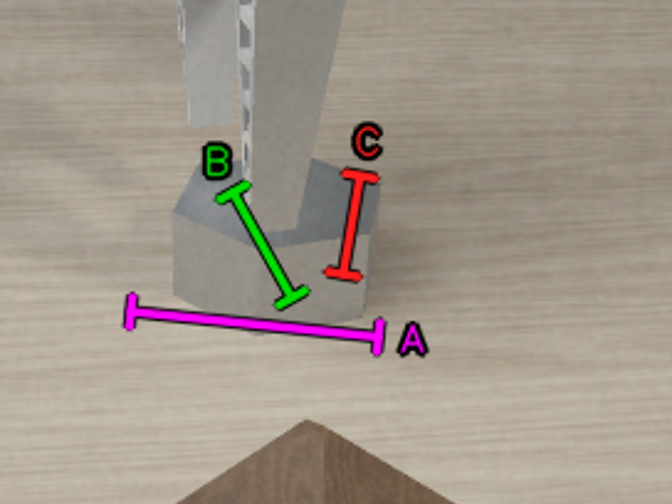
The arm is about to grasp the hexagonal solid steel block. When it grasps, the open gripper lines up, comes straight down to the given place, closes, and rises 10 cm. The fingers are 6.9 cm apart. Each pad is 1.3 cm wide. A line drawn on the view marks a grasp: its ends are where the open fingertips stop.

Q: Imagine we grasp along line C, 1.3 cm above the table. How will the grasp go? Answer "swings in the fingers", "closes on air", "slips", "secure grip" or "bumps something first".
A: bumps something first
